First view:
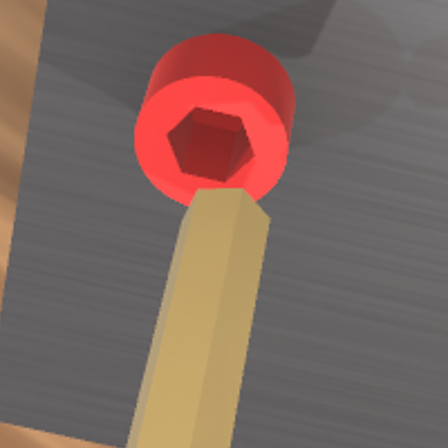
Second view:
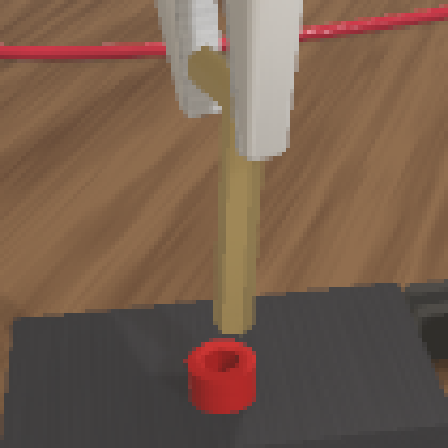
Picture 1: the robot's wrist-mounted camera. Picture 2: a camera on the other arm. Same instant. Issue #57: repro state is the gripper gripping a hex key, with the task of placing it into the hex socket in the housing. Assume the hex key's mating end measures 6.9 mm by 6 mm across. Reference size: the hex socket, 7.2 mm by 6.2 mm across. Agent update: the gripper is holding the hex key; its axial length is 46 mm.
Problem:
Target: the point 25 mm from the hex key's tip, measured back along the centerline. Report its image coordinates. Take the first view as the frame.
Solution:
x=177, y=446

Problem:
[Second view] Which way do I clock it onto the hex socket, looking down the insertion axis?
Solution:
Clockwise

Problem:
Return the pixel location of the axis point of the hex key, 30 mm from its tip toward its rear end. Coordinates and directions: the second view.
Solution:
x=240, y=174

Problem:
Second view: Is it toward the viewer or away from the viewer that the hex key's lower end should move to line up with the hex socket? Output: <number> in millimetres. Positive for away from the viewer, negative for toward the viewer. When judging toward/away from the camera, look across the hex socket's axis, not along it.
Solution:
-2.6

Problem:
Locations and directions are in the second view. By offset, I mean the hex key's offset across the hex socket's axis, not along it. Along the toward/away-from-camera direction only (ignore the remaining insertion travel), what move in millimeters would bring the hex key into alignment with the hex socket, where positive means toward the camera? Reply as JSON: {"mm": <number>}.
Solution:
{"mm": 2.6}

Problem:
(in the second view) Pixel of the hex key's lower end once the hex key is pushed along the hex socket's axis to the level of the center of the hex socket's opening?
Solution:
x=234, y=350

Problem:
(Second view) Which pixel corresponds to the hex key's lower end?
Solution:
x=233, y=325

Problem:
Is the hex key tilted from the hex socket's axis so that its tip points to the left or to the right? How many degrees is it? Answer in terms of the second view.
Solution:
Left, 5°

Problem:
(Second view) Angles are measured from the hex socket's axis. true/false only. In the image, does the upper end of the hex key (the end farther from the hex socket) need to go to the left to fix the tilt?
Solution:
true

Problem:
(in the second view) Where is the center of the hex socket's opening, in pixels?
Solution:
x=221, y=360

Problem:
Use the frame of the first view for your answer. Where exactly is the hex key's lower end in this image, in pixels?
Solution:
x=226, y=217

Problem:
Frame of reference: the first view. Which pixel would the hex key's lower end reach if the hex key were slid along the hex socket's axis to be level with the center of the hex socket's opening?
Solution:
x=234, y=180

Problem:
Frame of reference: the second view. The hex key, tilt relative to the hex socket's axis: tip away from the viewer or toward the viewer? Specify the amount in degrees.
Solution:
0°

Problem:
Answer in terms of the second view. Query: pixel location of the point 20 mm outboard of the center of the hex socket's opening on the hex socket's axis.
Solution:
x=215, y=265

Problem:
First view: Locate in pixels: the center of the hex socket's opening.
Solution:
x=210, y=145

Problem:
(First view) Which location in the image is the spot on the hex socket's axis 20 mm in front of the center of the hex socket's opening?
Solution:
x=175, y=289
